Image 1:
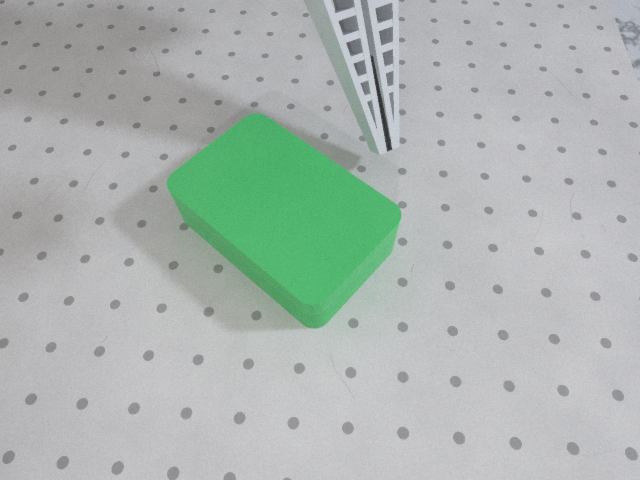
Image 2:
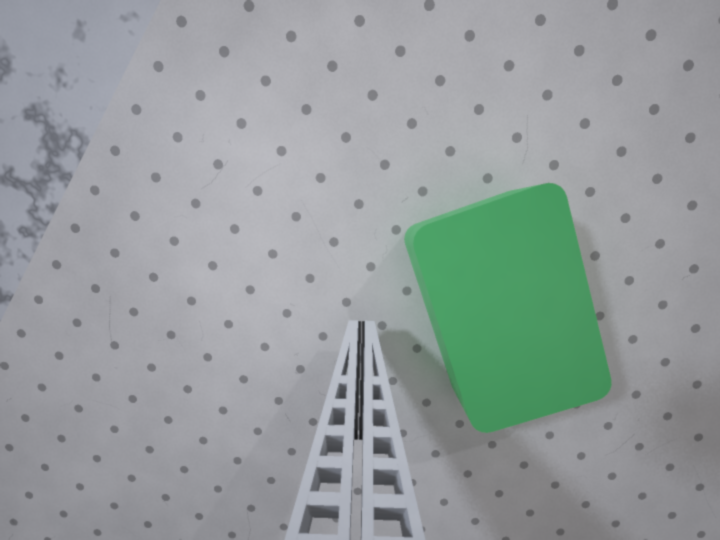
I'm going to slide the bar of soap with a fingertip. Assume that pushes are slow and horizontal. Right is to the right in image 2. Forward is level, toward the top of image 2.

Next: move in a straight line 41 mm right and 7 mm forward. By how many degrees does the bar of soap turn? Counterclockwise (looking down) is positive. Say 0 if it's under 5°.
0

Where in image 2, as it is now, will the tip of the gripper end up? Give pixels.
(464, 311)

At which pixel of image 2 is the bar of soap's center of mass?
(500, 306)

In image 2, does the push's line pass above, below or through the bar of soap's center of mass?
Through it
